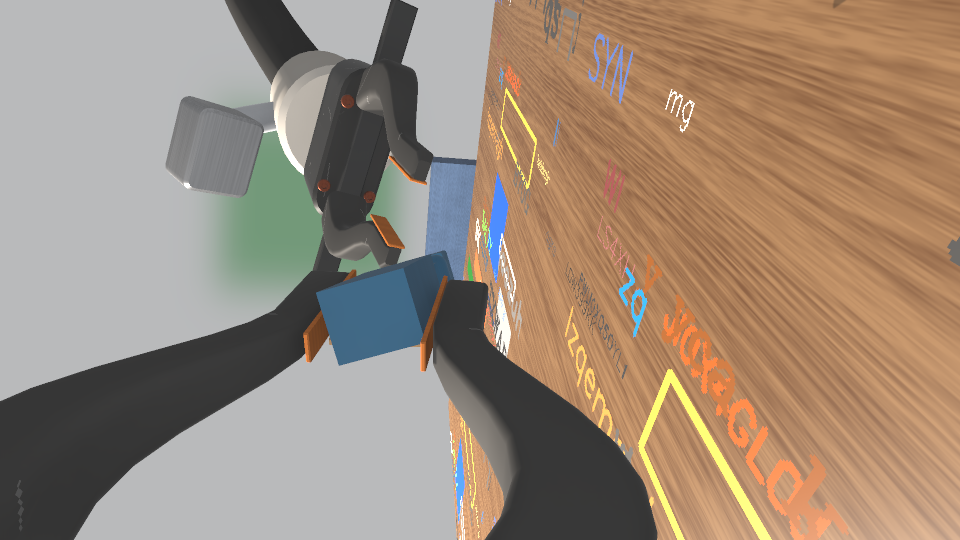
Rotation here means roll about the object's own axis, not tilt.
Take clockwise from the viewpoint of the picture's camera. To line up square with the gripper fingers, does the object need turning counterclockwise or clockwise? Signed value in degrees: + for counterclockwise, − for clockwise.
-19.5
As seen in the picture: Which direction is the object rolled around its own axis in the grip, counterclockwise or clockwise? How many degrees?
counterclockwise, 19.5°
